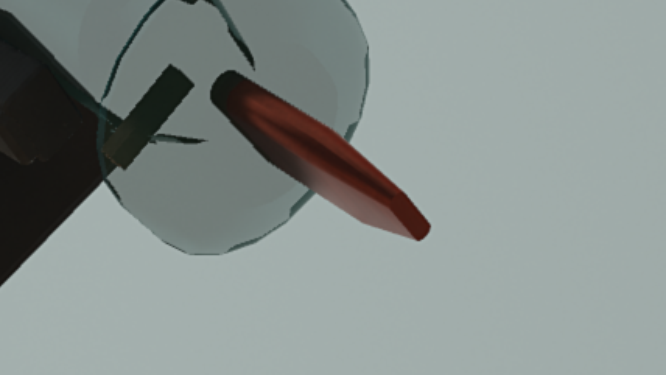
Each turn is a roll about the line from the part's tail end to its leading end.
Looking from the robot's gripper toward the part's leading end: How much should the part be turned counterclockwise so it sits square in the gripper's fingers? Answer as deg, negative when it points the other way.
10

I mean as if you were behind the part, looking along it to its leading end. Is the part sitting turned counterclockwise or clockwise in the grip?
clockwise

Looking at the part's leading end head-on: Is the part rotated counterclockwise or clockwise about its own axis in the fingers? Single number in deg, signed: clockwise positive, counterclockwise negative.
-10

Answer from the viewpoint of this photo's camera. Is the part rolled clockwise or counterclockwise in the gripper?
counterclockwise
